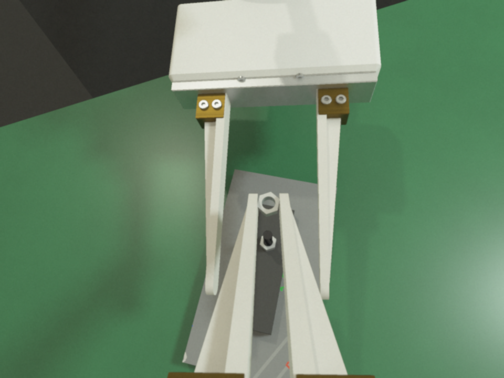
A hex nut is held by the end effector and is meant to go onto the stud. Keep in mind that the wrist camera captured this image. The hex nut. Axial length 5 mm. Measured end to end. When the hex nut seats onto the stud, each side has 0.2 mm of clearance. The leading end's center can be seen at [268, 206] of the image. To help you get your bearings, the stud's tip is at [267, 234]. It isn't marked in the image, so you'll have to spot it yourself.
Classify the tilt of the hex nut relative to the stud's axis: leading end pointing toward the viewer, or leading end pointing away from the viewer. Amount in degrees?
Unclear from this view: somewhere between 23° toward and 6° away. I'd look again from closer, or from another side.
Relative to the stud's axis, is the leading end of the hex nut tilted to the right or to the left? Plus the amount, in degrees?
Hard to tell from this view: somewhere between 9° left and 20° right. I'd look again from closer, or from another side.
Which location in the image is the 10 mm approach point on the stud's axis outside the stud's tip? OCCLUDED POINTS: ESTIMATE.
[267, 230]
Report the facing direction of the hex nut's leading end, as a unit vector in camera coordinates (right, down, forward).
[0.07, 0.35, 0.94]
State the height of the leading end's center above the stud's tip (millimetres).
50.2 mm
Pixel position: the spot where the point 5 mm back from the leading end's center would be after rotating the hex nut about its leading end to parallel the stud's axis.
[268, 202]
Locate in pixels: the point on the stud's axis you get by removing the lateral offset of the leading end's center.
[265, 206]
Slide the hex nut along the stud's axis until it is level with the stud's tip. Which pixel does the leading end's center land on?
[269, 234]
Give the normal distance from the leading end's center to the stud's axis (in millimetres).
1.4 mm
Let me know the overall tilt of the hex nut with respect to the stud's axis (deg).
3°
